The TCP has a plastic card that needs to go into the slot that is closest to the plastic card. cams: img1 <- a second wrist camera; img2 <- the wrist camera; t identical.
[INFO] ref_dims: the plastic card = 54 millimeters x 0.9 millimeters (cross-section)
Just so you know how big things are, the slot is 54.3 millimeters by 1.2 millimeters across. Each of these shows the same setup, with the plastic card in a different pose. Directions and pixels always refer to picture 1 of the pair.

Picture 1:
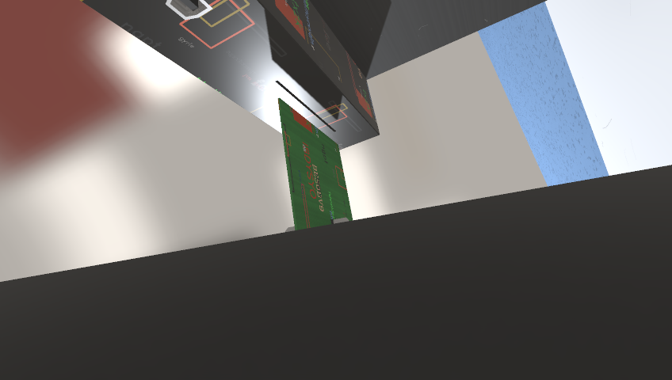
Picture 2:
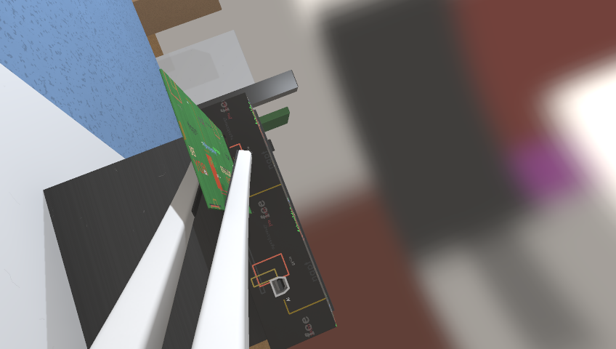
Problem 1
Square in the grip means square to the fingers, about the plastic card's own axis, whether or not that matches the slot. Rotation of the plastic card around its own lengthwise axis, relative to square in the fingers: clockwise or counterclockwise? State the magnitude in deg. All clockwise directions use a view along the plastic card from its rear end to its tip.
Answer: 24° counterclockwise

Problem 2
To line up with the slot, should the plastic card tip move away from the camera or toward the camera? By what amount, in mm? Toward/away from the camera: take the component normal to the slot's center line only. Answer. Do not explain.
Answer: 0 mm

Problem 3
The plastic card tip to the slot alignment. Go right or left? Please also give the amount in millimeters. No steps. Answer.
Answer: 0 mm
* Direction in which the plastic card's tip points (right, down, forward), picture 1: [-0.17, -0.92, 0.36]

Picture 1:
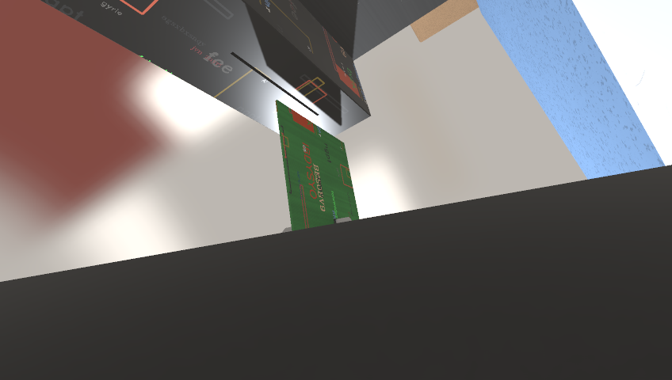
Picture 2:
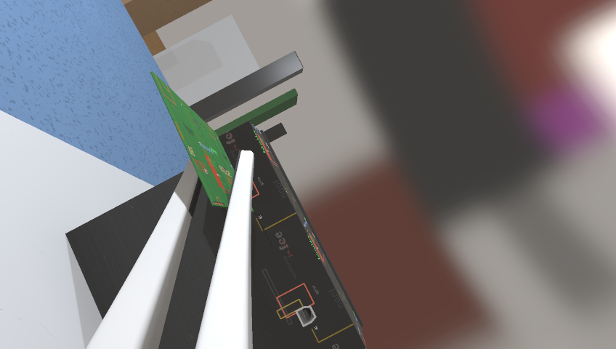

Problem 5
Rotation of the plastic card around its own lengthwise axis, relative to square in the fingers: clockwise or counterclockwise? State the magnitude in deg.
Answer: 30° counterclockwise

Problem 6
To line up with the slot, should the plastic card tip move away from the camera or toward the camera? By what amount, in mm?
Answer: 21 mm toward

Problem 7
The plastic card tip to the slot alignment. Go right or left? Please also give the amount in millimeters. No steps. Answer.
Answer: 11 mm left
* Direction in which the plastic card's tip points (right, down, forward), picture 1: [-0.17, -0.92, 0.36]

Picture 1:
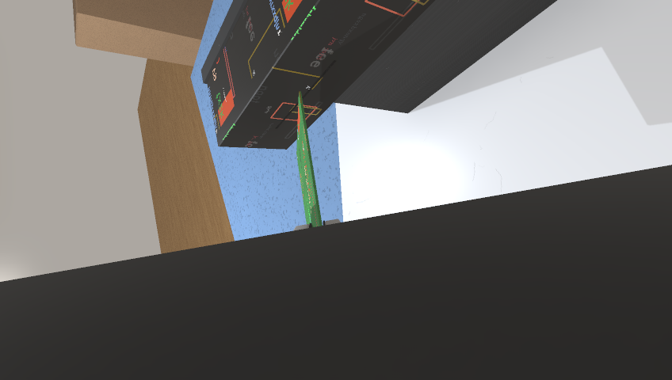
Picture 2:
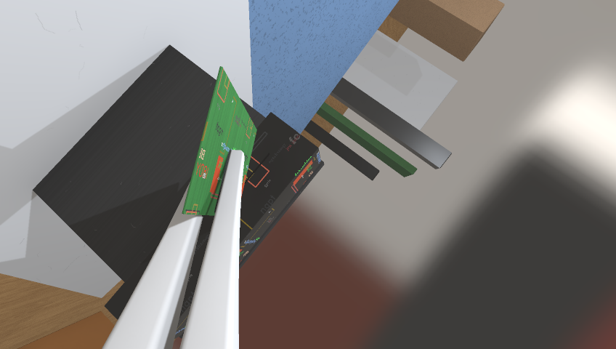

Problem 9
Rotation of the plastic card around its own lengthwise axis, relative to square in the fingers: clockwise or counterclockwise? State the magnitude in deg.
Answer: 9° clockwise

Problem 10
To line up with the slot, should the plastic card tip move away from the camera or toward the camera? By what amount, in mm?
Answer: 7 mm toward

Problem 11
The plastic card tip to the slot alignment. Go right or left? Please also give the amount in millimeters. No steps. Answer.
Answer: 5 mm right
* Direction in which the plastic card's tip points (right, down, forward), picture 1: [-0.17, -0.92, 0.36]

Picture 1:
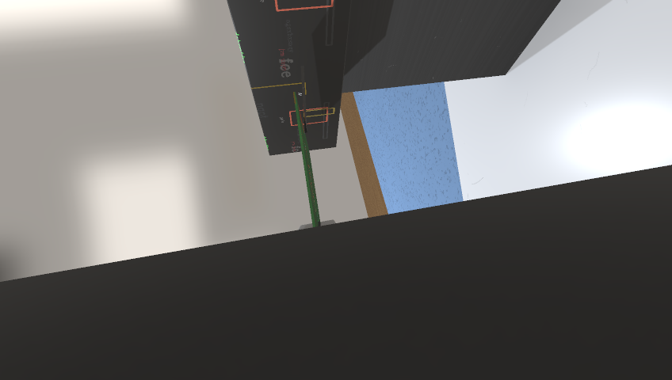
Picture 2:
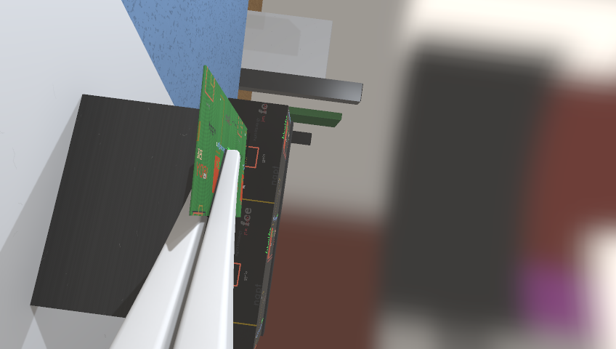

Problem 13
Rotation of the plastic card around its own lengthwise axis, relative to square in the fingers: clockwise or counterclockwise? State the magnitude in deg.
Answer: 0°

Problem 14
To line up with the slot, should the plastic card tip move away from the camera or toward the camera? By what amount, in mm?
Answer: 0 mm

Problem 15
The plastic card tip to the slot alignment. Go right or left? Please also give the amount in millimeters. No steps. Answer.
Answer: 3 mm right
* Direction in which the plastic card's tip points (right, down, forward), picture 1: [-0.17, -0.92, 0.36]

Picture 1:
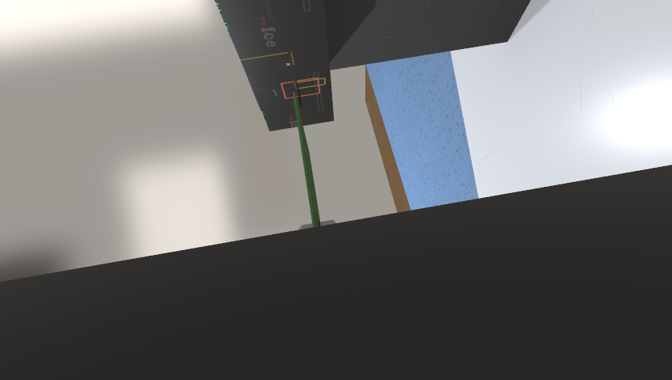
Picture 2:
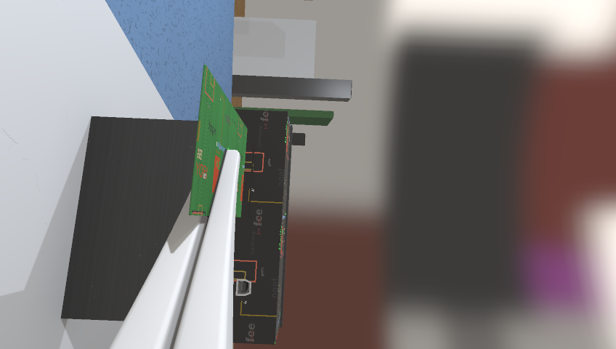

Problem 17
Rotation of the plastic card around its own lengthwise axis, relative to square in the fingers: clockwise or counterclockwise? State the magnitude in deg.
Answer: 0°

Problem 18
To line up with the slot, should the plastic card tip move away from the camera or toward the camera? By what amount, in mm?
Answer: 0 mm

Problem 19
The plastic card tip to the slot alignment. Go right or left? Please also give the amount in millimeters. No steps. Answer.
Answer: 0 mm
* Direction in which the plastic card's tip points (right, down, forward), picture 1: [-0.17, -0.92, 0.36]
